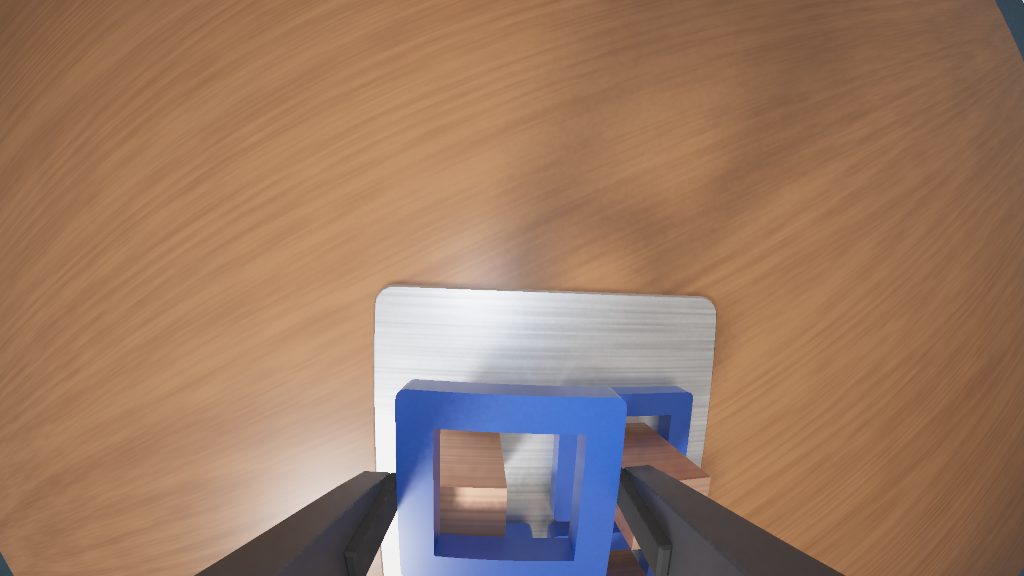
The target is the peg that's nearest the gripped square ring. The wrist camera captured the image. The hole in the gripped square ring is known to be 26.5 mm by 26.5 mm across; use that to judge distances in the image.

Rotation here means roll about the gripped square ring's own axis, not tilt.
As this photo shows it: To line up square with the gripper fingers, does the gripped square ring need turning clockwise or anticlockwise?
Anticlockwise

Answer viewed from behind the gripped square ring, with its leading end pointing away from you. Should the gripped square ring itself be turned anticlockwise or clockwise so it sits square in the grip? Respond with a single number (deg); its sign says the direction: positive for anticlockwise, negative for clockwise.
3.8

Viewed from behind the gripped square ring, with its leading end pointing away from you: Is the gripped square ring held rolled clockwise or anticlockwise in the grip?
Clockwise

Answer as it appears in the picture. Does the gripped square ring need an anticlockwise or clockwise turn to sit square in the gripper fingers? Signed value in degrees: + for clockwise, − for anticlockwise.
-3.8
